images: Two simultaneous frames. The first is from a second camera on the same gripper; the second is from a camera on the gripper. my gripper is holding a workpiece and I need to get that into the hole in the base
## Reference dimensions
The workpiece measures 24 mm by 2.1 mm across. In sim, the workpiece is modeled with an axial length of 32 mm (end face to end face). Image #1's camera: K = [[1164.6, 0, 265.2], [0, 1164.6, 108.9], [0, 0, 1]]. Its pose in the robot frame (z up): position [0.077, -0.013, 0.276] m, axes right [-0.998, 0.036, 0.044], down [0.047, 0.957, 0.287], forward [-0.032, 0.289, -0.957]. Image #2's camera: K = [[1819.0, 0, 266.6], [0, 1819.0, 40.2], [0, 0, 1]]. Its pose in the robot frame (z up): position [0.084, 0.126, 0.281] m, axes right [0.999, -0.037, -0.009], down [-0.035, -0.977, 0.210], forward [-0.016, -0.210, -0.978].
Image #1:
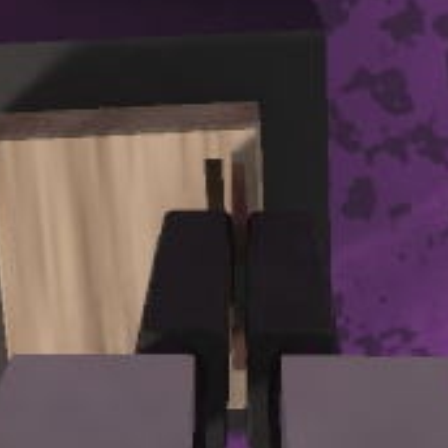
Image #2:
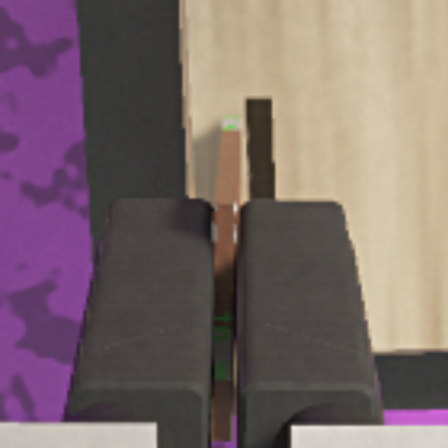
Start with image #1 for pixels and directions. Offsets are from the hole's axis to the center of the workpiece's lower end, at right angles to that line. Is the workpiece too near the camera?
Yes

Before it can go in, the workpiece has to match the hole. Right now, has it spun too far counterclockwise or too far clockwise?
clockwise

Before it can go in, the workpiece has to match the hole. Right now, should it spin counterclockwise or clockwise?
counterclockwise
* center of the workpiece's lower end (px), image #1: [236, 217]
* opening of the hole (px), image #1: [216, 226]
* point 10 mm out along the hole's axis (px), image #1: [217, 249]
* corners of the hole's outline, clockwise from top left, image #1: [204, 159], [222, 158], [228, 291], [211, 291]
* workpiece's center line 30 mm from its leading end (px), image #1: [239, 292]
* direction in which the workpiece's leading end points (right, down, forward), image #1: [-0.04, -0.29, 0.96]
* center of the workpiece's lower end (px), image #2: [231, 220]
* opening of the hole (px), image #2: [262, 206]
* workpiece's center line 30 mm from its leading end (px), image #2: [223, 317]
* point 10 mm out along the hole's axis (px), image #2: [261, 234]
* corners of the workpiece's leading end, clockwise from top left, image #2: [223, 116], [242, 116], [239, 322], [220, 321]
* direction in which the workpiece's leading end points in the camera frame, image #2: [0.00, -0.21, 0.98]
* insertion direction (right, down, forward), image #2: [0.01, -0.21, 0.98]
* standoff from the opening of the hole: 0.2 mm
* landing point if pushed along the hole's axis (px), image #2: [231, 220]
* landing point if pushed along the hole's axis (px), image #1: [236, 217]

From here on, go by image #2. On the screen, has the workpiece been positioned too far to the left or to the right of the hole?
It has been positioned too far to the left.

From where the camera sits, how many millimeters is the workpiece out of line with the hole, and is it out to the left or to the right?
3.3 mm, to the left
